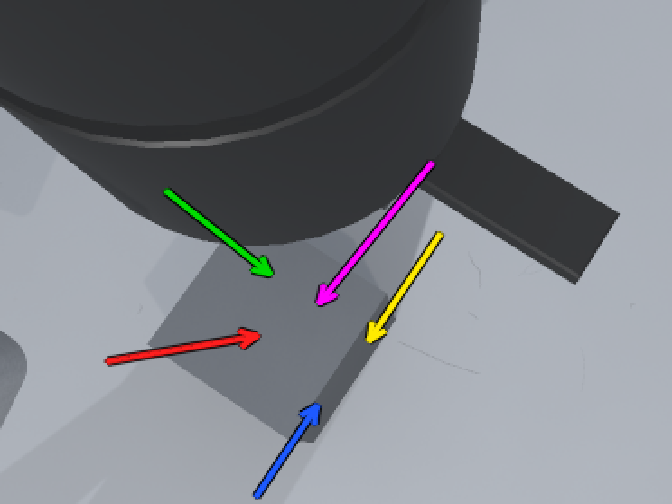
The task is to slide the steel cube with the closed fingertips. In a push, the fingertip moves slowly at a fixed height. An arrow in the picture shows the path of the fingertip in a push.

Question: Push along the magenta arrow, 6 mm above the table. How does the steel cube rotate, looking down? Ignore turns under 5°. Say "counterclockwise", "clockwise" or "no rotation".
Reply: no rotation
